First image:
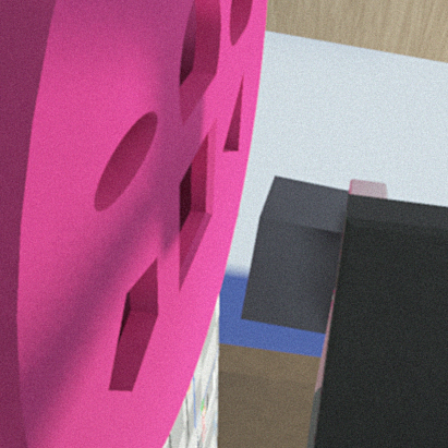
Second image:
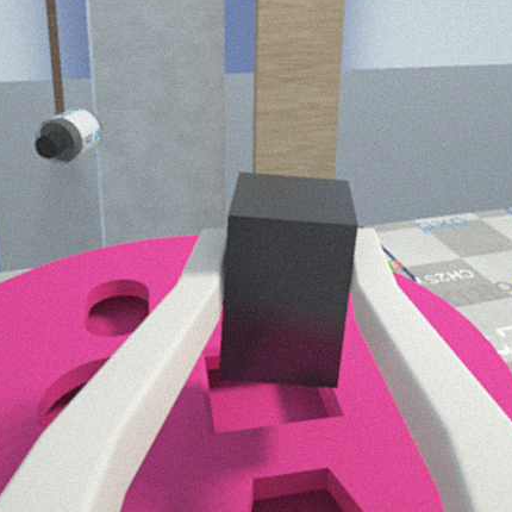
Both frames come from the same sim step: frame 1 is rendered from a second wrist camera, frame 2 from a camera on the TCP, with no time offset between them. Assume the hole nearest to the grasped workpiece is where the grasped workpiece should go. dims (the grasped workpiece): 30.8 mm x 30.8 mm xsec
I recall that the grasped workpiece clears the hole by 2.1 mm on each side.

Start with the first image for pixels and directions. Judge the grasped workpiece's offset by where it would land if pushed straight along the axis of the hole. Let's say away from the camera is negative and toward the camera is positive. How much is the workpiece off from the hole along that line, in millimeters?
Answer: +10 mm
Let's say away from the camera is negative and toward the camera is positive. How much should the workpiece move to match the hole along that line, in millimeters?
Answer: -10 mm
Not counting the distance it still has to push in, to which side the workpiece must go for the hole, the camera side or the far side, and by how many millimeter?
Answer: To the far side, 10 mm.
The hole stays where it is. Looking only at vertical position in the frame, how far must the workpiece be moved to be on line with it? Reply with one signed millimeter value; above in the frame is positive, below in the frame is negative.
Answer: +9 mm
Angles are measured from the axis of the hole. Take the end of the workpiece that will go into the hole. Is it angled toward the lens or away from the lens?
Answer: Toward the lens
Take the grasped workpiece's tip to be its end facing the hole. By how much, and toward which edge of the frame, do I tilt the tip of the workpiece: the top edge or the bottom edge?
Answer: 2° toward the bottom edge
